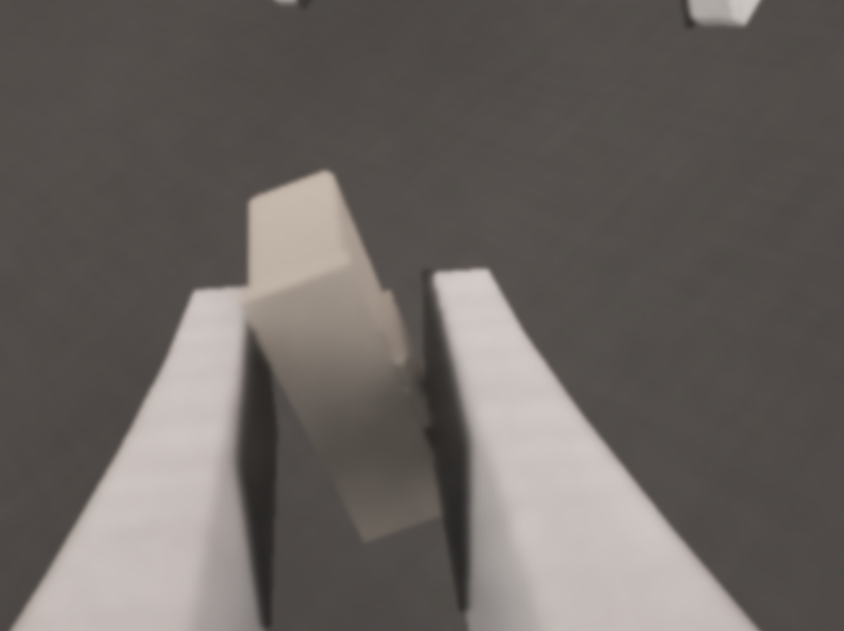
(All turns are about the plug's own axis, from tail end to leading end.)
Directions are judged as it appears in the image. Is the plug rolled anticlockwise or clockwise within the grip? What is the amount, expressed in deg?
17° anticlockwise

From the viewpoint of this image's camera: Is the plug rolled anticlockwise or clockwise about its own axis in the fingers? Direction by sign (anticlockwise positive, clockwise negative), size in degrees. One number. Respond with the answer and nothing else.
17

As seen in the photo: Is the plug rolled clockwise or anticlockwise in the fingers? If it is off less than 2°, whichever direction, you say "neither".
Anticlockwise
